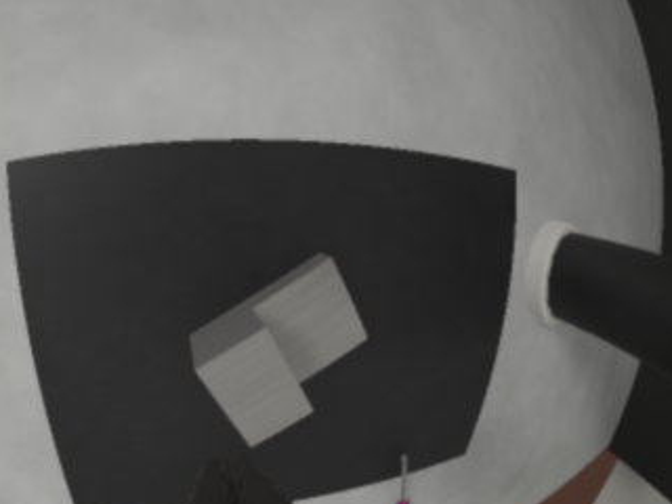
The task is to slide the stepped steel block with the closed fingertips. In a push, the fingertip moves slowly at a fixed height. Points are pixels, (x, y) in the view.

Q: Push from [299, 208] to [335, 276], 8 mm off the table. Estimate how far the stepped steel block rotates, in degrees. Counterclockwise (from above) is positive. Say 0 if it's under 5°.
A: -13
